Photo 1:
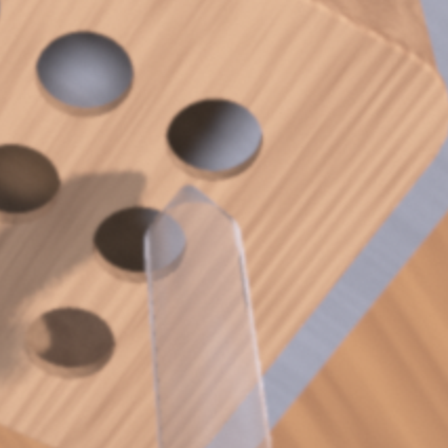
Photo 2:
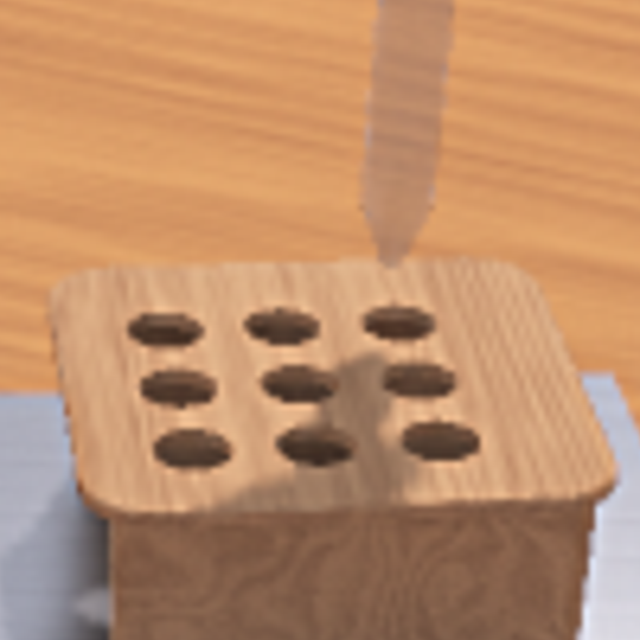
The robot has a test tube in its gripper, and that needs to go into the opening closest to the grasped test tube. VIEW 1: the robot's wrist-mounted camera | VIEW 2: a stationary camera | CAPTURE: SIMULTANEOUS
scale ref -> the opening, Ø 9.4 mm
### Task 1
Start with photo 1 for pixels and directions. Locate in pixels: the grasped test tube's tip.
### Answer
(188, 194)

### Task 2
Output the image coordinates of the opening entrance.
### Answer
(213, 140)

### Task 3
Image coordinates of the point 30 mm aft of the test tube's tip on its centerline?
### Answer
(209, 405)

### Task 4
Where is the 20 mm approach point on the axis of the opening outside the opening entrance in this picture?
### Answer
(220, 262)

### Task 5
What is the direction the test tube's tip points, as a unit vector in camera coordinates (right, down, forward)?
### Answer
[-0.04, -0.53, 0.84]

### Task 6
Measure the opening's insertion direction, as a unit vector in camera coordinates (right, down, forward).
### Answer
[0.00, -0.54, 0.84]

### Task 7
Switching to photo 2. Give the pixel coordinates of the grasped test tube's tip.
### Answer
(390, 265)

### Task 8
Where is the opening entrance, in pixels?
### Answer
(398, 323)

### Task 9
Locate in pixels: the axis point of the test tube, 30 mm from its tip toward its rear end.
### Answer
(415, 13)

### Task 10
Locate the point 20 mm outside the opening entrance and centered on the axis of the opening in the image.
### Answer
(410, 165)

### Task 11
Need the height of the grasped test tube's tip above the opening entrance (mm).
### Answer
8.4 mm

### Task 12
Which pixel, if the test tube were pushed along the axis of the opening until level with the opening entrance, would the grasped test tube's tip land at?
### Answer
(385, 331)

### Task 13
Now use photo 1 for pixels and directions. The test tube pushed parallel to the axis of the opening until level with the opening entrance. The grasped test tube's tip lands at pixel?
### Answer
(187, 145)

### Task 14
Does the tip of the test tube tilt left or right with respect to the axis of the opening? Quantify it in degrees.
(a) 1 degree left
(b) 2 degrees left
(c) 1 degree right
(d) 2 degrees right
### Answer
b

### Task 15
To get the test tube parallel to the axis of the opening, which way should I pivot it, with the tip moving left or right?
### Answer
Right

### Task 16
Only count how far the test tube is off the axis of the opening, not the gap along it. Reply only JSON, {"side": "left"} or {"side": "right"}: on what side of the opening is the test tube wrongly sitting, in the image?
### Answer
{"side": "left"}

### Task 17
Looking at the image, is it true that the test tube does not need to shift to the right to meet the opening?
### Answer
No

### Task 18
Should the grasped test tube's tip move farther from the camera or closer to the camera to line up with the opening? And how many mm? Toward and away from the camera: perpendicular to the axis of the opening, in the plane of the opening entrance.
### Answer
Closer, 0.5 mm
